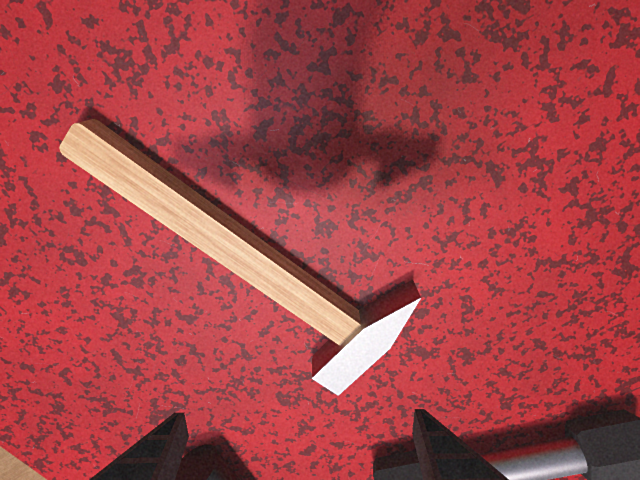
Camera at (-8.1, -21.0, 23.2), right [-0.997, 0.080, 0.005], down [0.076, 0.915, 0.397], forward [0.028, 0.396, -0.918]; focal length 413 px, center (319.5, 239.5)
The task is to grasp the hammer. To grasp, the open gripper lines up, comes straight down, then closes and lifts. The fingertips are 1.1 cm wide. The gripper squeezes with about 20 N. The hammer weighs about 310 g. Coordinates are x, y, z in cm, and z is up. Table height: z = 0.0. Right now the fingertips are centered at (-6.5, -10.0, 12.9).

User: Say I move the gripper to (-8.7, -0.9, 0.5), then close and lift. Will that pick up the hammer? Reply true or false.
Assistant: false

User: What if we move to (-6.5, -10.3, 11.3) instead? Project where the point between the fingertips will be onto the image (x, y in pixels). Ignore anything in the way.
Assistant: (300, 380)

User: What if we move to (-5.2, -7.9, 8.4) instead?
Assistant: (279, 379)

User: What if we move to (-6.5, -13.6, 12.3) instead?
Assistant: (289, 320)

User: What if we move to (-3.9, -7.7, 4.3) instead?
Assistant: (262, 330)
